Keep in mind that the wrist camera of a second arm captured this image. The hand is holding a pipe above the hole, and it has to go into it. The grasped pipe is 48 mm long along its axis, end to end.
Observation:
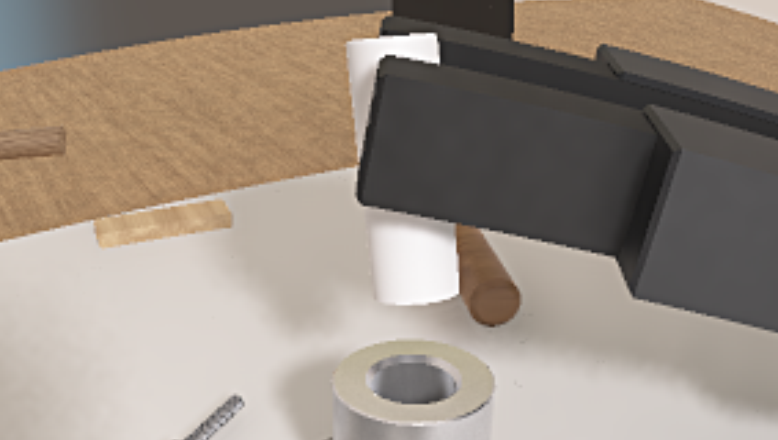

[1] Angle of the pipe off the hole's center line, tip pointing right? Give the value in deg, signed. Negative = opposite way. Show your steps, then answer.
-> Tip at [416, 293]
30 mm back along its center line: [401, 136]
If it were straight, that would be at [418, 143]
The difference has a component of 17.0 px left
At about 5.57 px/mm, that's 17.0 / 5.57 = 3.1 mm
Its rear end leans asin(3.1 / 30) = 6° that way, so its tip points right
Answer: 6

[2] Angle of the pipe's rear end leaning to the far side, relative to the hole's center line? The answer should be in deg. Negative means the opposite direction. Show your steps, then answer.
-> If it were straight, the pipe would be seen about 64° from end-on
It's seen about 76° from end-on
Its rear end leans 76 - 64 = 12° to the far side, so its tip points to the near side
Answer: 12

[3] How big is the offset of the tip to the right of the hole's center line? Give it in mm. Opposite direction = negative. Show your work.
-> Tip at [416, 293], hole at [413, 378]
Gap along the axis ≈ 18.9 mm
Pushed straight in, it lands at [414, 378]
Its miss has a component of 0.4 px right
Scale that way ≈ 5.02 px/mm
Offset = 0.4 / 5.02 = 0.1 mm
Answer: 0.1

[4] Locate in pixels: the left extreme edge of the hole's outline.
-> [371, 377]

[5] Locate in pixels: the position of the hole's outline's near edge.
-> [413, 401]

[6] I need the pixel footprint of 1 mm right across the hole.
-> 5.0
